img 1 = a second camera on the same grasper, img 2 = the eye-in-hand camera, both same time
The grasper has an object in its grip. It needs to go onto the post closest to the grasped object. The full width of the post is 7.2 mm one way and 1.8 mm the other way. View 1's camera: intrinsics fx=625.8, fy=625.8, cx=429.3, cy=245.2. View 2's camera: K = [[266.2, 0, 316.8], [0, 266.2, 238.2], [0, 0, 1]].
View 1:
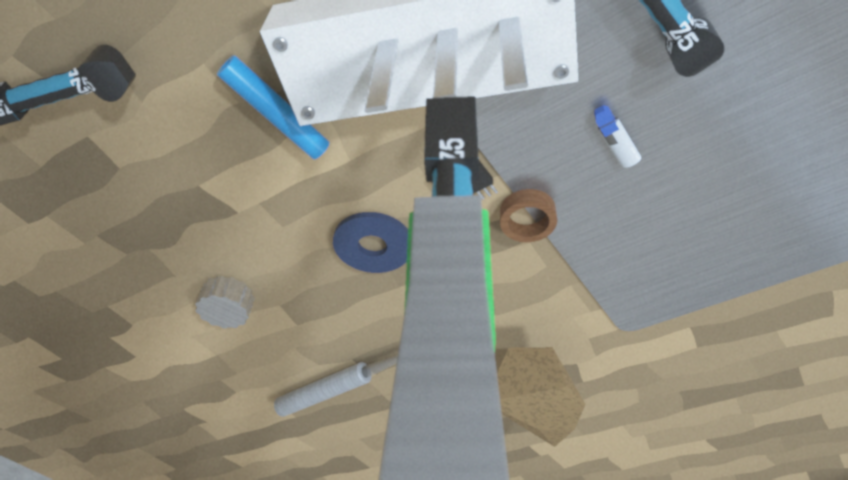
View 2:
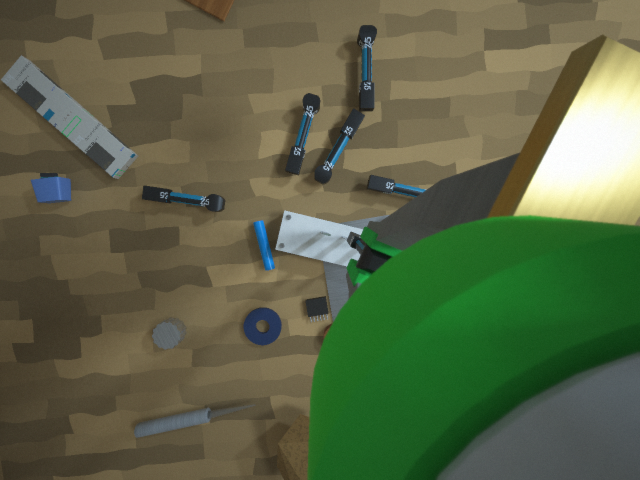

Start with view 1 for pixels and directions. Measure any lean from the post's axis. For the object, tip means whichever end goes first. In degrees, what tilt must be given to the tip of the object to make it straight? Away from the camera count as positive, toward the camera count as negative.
+6°
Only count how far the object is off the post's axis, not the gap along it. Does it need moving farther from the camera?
Yes.
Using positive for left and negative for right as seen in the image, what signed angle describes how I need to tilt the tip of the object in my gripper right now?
-2°
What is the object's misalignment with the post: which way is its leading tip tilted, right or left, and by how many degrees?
Left, 2 degrees
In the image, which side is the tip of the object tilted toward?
Left
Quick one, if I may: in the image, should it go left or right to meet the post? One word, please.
left
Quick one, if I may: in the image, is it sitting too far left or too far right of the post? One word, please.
right
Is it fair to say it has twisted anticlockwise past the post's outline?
No
